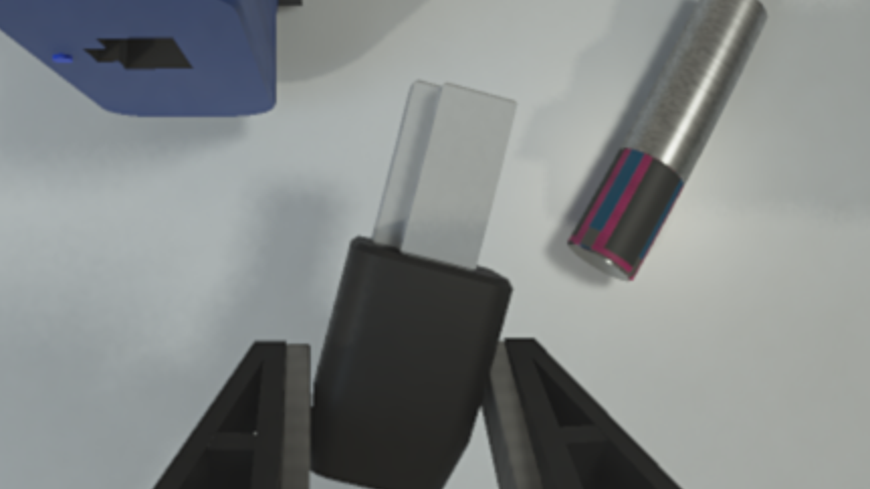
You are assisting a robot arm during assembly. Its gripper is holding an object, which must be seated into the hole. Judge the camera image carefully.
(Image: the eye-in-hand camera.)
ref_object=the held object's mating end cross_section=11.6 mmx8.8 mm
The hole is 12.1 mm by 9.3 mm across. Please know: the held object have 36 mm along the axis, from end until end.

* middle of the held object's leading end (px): (471, 96)
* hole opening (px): (147, 54)
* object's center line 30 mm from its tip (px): (387, 412)
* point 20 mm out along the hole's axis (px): (142, 265)
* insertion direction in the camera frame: [0.00, -0.99, 0.14]
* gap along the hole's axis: 5 mm
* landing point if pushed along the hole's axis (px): (469, 46)
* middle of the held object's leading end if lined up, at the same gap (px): (145, 103)
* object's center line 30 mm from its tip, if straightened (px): (474, 429)
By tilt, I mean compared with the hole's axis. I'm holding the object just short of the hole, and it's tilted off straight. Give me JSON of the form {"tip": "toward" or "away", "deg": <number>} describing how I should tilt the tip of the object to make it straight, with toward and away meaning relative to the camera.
{"tip": "away", "deg": 7}
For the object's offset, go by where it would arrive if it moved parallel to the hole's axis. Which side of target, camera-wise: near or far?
Near.
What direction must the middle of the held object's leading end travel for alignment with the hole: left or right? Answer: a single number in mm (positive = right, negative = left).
-30
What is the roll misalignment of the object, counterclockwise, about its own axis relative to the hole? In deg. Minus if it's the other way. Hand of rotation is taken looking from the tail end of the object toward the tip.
-1
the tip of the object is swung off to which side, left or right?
right
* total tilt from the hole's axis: 16°
